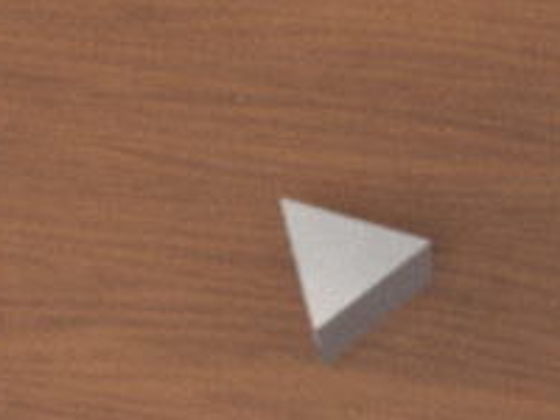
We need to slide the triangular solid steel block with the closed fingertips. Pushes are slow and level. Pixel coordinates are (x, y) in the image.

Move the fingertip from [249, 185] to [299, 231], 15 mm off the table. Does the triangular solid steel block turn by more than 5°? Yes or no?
No
